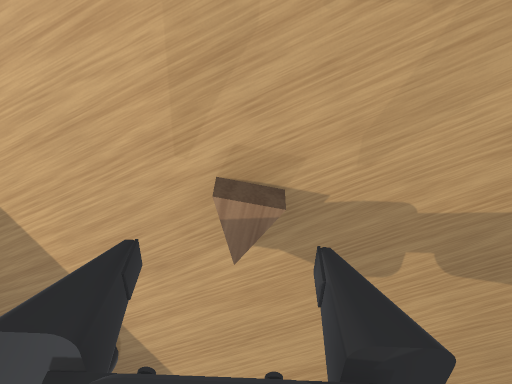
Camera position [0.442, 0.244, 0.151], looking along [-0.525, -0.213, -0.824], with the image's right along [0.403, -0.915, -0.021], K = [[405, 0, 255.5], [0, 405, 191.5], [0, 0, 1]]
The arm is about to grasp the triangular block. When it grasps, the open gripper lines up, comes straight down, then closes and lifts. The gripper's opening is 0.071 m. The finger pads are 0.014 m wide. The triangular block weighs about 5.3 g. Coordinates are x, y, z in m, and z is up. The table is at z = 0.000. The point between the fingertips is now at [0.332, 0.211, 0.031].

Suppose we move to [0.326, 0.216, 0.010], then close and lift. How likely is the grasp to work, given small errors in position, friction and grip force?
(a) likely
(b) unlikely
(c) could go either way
a

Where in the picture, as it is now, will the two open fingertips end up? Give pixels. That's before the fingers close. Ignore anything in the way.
[137, 225] and [293, 231]

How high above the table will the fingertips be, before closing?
0.010 m

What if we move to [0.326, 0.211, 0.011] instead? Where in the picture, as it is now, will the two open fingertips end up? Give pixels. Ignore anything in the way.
[148, 230] and [304, 237]

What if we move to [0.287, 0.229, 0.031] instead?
[75, 305] and [231, 311]

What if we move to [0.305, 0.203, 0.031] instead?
[143, 298] and [301, 305]

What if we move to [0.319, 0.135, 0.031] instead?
[293, 321] and [446, 327]
